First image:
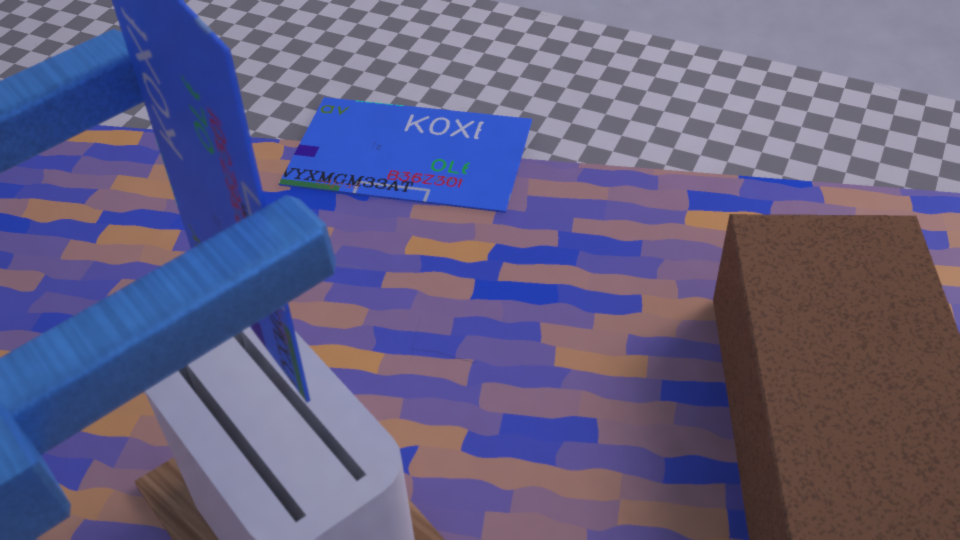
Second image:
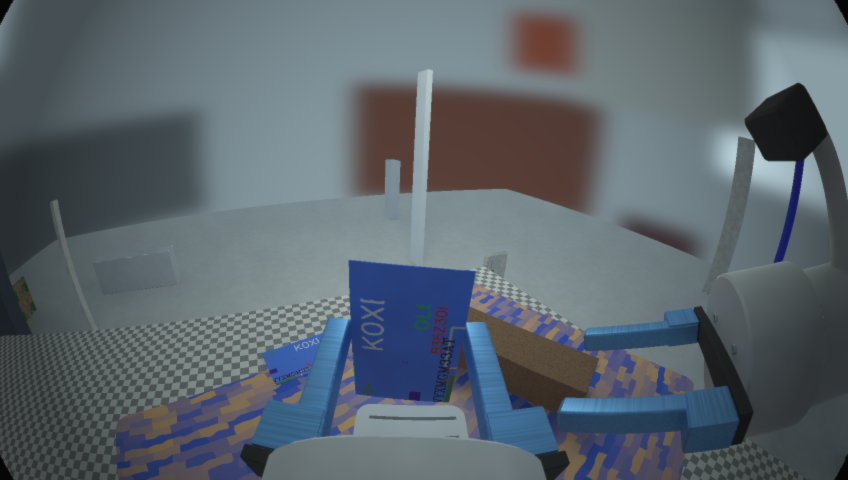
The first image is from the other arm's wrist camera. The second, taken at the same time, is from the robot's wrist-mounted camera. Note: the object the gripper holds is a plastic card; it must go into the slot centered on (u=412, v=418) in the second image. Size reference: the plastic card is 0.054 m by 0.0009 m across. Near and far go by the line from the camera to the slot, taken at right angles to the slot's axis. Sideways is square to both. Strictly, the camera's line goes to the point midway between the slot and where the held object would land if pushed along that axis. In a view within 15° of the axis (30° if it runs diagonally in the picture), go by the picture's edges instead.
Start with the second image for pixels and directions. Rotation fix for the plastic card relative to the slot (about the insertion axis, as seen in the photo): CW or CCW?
CCW

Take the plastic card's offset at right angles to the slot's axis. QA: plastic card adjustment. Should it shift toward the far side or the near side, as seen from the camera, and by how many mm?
Far side, 3.2 mm

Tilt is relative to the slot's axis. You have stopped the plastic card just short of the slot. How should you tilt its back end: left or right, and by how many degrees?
Left, 2°

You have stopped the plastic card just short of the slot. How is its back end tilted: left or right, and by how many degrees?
Right, 2°

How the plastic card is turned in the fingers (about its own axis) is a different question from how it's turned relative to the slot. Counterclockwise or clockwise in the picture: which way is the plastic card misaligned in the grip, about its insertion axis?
clockwise

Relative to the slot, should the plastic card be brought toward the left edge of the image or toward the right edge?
It should be brought toward the right edge.
